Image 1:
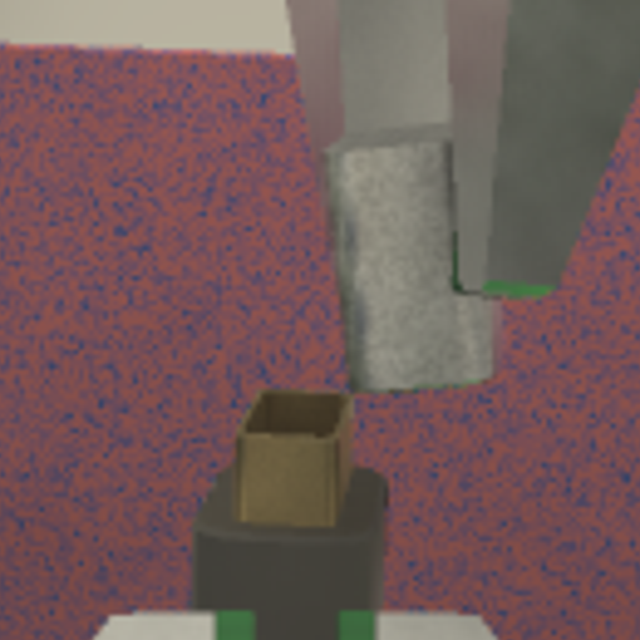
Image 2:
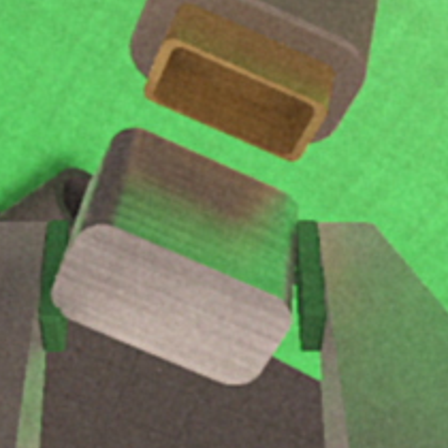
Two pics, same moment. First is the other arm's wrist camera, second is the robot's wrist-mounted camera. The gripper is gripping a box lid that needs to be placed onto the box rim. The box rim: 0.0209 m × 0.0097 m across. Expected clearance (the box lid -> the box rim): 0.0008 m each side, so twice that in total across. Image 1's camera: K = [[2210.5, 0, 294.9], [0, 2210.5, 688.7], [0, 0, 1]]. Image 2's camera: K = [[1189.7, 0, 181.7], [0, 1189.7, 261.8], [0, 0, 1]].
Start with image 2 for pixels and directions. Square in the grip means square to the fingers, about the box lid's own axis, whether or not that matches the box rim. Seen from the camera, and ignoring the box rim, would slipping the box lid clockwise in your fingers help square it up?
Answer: No
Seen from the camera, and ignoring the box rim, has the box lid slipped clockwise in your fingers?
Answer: Yes
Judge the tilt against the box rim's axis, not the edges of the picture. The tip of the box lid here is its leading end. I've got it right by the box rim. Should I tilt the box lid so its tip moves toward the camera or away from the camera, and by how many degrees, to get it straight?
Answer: Tip toward the camera, 8°
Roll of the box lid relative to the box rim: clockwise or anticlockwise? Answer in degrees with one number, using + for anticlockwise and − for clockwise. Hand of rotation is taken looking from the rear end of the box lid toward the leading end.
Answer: -2
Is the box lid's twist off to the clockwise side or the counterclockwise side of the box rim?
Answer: clockwise
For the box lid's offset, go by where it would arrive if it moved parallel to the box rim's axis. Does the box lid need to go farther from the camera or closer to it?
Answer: Closer to the camera, by 12.5 mm.
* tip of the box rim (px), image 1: (296, 413)
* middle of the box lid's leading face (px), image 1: (430, 365)
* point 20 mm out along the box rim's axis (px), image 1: (303, 202)
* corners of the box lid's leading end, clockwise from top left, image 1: (371, 350), (507, 337), (496, 383), (344, 397)
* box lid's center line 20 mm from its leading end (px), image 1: (408, 151)
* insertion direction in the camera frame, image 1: [-0.03, 0.94, 0.34]
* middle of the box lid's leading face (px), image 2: (192, 202)
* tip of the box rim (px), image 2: (233, 102)
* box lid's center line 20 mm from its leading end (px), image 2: (172, 299)
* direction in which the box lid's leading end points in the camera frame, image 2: [0.12, -0.57, 0.81]
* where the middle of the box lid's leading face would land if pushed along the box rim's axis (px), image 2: (200, 176)
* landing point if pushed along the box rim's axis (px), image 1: (427, 418)
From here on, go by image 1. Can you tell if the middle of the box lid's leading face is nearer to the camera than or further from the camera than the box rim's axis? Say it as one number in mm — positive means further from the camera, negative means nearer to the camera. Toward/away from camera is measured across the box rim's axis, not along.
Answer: -0.1
